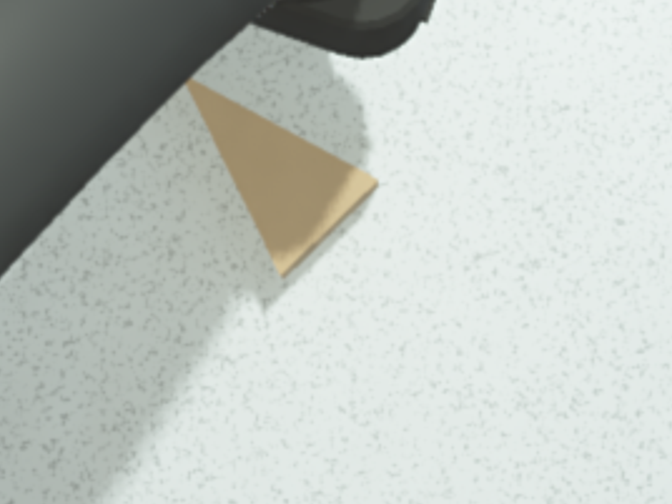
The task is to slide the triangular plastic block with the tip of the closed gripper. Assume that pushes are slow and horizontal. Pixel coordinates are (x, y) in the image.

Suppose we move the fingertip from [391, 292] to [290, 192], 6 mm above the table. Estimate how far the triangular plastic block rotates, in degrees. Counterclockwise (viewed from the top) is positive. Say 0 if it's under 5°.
0
